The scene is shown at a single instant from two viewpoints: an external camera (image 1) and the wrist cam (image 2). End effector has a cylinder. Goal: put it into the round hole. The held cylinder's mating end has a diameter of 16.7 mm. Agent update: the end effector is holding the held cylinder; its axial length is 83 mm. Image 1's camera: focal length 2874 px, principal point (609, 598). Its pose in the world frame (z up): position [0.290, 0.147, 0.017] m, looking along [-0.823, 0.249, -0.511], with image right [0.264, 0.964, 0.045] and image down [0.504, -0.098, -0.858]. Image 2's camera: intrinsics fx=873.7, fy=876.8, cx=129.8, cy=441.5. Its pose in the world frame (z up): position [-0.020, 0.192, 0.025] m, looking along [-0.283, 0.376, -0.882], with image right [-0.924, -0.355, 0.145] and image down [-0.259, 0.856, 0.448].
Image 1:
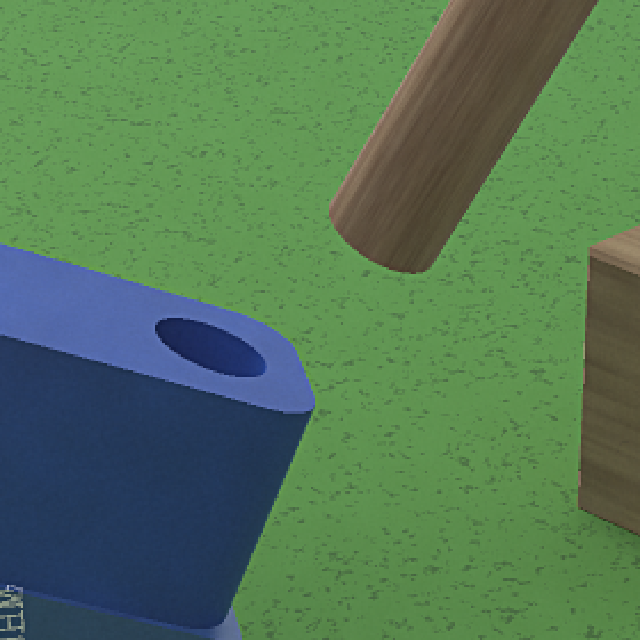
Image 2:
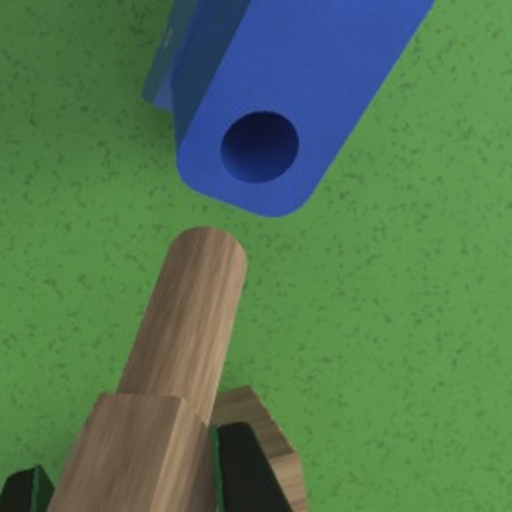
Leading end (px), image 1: (381, 233)
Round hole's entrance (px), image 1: (211, 347)
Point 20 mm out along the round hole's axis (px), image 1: (260, 224)
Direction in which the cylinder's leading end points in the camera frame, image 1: [-0.50, 0.68, 0.53]
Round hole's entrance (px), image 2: (259, 148)
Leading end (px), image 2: (206, 262)
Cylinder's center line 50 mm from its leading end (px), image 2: (155, 428)
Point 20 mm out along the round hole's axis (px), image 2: (269, 199)
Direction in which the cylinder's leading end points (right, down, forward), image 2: [0.23, -0.69, 0.69]
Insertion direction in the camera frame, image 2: [0.00, -0.73, 0.68]
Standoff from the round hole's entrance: 27 mm
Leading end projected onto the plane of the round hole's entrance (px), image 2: (199, 191)
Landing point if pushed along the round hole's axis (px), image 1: (313, 396)

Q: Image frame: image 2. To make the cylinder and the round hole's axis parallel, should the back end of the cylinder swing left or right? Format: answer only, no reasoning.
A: Right

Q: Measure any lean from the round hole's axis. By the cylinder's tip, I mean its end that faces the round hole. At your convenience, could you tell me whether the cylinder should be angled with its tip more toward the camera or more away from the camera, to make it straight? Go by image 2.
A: Toward

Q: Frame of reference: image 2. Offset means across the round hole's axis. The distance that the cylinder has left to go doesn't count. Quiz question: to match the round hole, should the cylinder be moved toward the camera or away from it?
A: Toward it
